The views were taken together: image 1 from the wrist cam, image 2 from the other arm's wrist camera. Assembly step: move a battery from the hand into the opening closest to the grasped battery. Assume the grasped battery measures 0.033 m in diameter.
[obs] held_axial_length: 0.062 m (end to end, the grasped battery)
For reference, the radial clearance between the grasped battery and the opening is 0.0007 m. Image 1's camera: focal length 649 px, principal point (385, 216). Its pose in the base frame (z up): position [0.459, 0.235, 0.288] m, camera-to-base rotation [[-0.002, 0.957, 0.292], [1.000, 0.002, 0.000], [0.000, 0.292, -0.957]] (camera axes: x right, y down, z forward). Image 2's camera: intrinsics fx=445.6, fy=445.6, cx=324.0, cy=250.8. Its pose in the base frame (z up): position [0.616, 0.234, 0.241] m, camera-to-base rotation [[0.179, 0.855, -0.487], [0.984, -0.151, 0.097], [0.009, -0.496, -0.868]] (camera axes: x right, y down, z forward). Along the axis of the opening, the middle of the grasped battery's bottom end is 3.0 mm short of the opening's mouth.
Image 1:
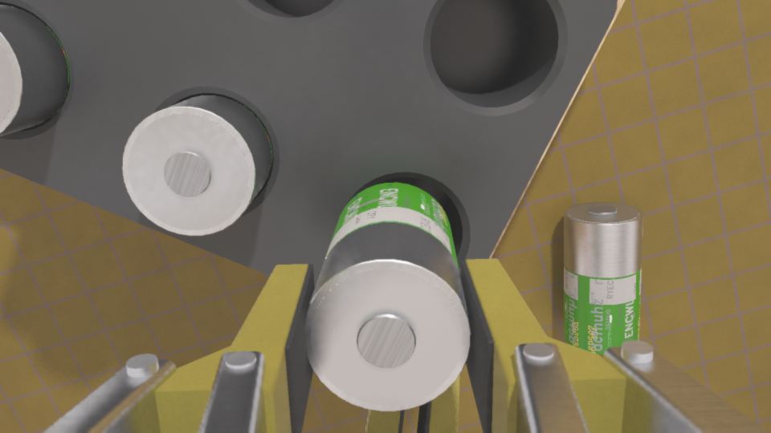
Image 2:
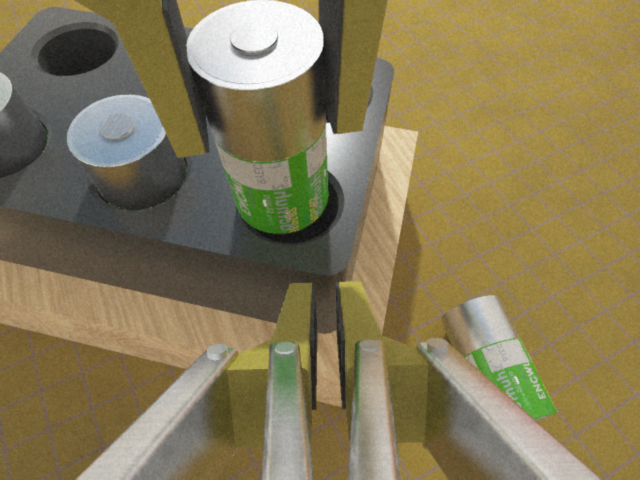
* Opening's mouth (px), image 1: (404, 236)
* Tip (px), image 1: (393, 238)
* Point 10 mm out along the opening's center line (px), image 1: (405, 248)
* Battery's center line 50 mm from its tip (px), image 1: (388, 314)
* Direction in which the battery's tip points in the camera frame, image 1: [0.03, -0.29, 0.96]
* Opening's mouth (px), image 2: (291, 199)
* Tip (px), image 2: (282, 194)
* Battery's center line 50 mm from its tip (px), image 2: (261, 78)
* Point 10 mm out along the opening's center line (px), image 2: (289, 182)
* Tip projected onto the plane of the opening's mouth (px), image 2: (282, 199)
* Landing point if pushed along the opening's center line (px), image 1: (393, 234)
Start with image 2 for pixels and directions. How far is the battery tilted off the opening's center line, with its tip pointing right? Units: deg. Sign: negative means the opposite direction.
1.9
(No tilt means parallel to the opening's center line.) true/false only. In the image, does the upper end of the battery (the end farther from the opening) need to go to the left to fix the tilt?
false
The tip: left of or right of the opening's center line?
Left
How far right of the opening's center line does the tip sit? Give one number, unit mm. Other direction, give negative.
-3.1
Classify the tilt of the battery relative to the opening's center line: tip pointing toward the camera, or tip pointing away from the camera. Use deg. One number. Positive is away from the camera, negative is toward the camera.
0.1
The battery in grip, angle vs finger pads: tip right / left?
Right
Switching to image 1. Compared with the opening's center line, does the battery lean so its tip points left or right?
Right
